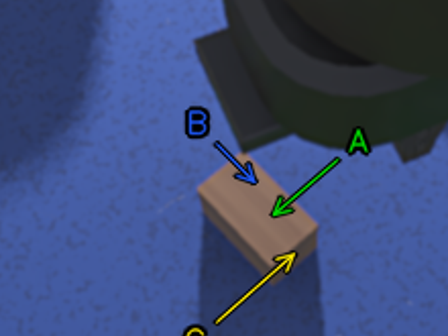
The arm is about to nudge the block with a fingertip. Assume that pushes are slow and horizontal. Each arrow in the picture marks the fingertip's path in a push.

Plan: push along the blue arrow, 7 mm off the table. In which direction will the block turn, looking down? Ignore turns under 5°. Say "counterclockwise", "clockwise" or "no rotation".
clockwise
